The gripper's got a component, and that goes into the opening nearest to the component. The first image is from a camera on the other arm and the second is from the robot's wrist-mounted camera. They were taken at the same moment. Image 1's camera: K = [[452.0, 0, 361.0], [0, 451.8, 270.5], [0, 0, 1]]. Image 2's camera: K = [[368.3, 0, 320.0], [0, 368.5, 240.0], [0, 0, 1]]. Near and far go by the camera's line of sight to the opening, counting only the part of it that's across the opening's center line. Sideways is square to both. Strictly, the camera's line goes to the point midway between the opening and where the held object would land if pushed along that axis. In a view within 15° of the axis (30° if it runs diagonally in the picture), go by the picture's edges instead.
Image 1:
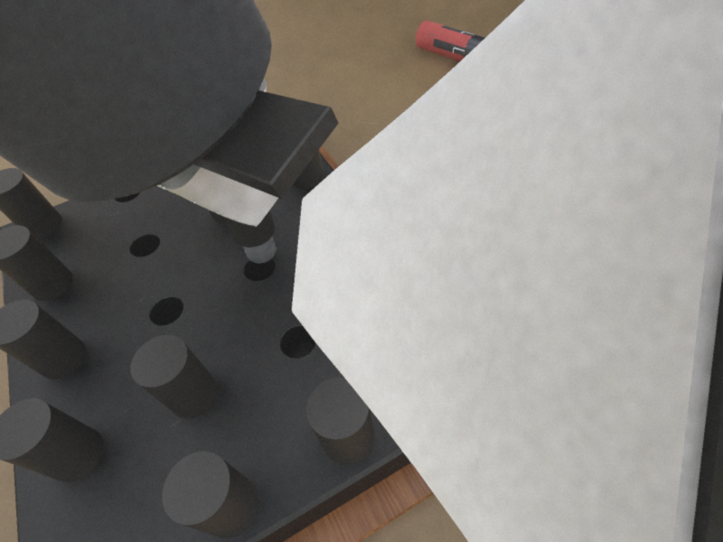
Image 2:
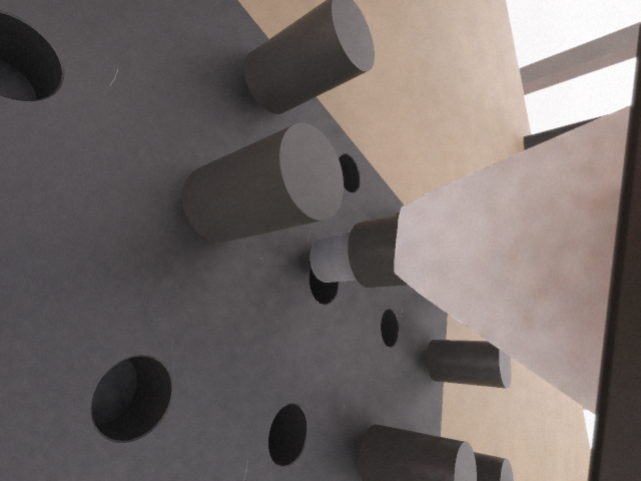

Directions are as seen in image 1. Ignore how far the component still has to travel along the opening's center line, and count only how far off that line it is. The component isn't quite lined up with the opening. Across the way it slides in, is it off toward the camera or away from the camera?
away
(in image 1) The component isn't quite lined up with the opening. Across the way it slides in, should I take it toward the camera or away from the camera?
toward
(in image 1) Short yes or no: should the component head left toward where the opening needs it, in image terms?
Yes
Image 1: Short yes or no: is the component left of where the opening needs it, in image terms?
No
